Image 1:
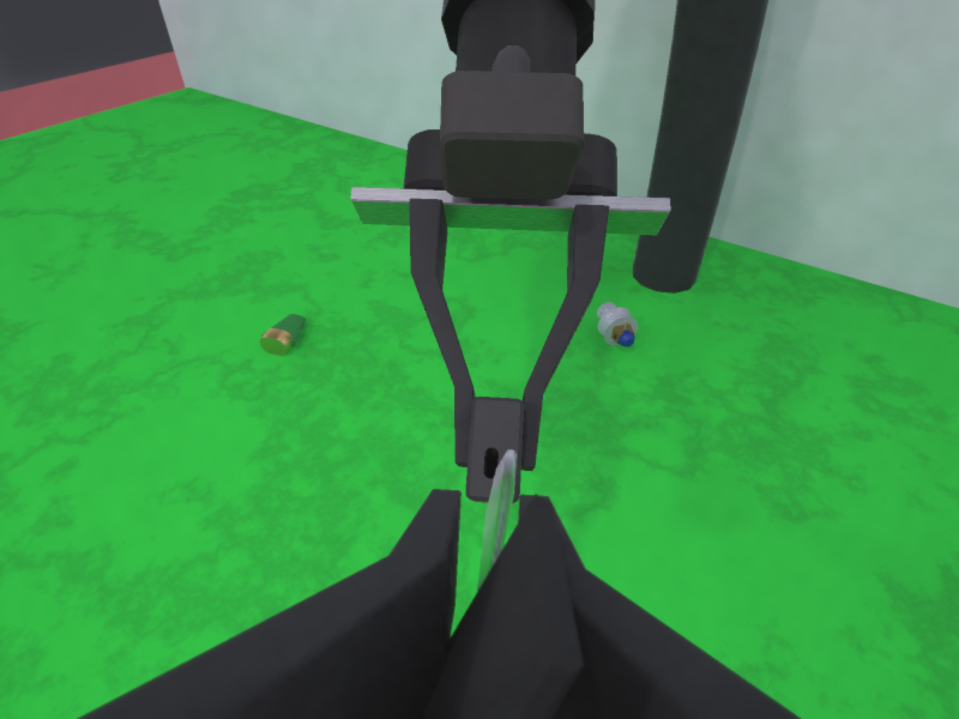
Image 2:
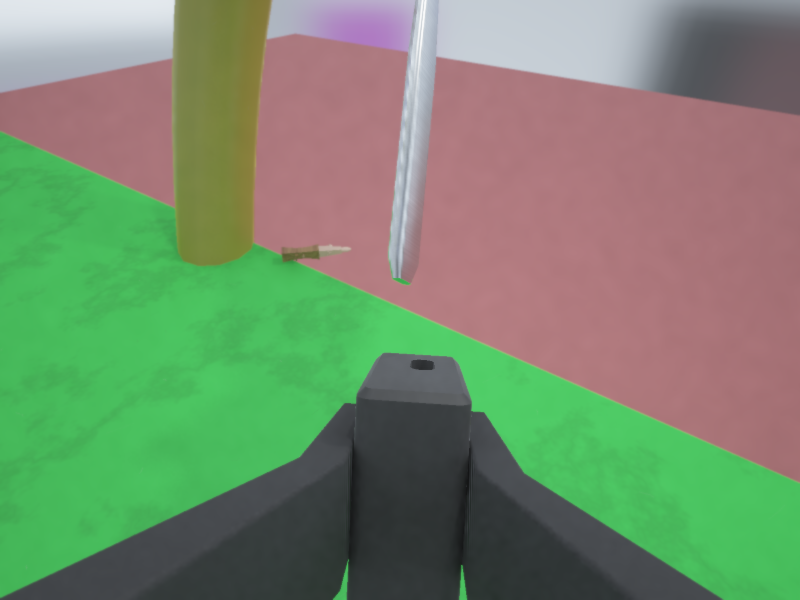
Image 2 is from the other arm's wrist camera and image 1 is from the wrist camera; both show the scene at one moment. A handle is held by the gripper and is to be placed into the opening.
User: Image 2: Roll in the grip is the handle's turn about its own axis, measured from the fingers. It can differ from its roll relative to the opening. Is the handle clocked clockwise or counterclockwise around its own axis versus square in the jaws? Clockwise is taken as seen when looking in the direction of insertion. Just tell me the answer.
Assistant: clockwise
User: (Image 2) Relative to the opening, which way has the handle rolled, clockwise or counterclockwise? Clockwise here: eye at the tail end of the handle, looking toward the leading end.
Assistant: clockwise
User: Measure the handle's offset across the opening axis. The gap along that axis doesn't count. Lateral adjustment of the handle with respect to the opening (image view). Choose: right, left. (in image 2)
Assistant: Right
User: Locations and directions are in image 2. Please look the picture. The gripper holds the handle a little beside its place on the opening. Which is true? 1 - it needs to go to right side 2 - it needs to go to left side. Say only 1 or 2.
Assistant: 1
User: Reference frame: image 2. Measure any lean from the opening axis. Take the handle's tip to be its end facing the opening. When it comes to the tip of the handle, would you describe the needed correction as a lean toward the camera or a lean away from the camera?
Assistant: Away
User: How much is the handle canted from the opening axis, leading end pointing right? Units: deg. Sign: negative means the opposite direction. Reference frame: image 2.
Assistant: -2
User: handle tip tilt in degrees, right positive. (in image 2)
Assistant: -2
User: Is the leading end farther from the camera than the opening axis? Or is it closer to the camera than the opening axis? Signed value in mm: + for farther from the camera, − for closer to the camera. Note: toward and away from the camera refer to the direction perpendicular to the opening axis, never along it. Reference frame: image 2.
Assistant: 0.3
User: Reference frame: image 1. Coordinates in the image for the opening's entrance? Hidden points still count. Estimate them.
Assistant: (491, 462)
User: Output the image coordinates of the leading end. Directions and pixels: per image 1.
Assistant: (506, 460)
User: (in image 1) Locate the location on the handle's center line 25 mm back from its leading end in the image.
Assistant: (503, 479)
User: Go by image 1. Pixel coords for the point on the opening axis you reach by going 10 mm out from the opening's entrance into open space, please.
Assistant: (490, 460)
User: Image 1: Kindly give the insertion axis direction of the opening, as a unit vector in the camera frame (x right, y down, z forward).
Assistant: [0.03, 0.25, 0.97]
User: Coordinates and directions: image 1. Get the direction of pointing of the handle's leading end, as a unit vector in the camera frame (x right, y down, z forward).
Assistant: [0.07, -0.01, 1.00]
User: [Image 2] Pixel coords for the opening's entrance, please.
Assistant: (422, 364)
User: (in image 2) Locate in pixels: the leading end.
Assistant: (401, 281)
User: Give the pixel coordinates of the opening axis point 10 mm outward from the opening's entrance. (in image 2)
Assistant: (425, 311)
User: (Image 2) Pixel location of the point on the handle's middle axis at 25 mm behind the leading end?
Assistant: (413, 159)
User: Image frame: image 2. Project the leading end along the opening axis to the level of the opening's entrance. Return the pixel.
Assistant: (397, 362)
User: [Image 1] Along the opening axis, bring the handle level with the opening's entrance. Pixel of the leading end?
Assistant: (505, 464)
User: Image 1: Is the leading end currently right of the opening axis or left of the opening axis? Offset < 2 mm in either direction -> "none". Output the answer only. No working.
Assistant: right
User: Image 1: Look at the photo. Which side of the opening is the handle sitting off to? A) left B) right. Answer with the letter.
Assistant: B
